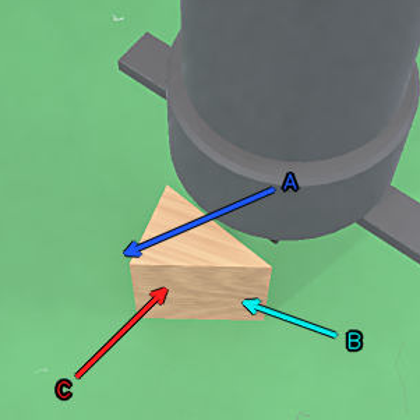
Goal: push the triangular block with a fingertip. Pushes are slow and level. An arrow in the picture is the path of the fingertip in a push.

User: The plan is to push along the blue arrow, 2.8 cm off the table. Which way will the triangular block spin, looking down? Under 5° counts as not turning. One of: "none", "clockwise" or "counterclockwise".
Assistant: counterclockwise
